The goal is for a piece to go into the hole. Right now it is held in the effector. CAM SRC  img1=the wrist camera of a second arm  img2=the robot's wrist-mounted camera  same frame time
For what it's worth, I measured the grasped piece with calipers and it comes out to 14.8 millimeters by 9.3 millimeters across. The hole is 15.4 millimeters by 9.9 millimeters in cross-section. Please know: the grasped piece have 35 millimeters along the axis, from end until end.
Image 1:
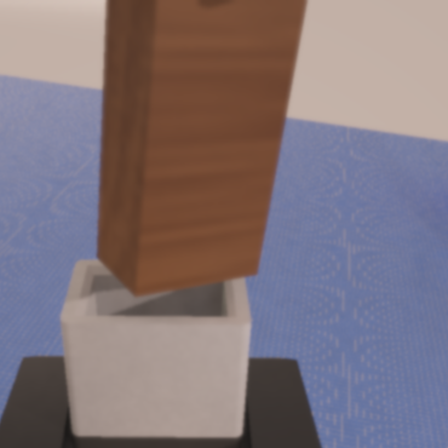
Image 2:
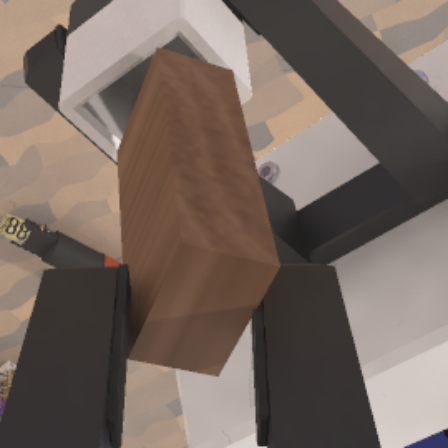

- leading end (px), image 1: [177, 266]
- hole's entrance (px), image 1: [157, 289]
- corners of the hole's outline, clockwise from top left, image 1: [93, 268], [224, 269], [228, 313], [83, 312]
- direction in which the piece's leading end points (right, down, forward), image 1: [-0.10, 0.82, 0.56]
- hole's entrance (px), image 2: [155, 101]
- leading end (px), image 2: [173, 112]
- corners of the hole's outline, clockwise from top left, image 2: [81, 109], [178, 39], [229, 94], [134, 157]
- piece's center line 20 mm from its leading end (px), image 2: [187, 213]
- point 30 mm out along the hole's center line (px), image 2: [155, 276]
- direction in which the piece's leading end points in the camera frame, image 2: [-0.11, -0.66, 0.74]
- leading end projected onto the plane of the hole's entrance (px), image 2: [172, 95]
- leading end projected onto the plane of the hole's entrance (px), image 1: [176, 293]
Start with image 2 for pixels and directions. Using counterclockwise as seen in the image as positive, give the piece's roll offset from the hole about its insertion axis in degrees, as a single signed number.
30.0
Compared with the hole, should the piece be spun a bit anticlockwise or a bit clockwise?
clockwise
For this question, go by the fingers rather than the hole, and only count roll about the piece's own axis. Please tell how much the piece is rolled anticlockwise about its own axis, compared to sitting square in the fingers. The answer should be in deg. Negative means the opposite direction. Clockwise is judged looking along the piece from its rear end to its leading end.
-22.4
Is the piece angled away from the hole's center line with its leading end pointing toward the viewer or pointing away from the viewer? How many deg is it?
4.3° away
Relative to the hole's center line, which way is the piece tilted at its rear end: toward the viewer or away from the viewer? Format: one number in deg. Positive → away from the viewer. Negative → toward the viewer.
-4.3
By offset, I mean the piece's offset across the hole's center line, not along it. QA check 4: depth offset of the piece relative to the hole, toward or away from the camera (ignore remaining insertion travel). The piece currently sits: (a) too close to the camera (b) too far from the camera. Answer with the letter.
a
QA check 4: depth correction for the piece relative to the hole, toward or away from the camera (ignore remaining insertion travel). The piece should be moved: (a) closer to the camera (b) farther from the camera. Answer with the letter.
b
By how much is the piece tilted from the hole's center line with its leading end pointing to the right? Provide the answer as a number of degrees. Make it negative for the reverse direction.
-3.4
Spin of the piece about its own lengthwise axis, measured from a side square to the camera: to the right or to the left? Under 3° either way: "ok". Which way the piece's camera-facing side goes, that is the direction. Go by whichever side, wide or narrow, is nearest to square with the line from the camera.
right
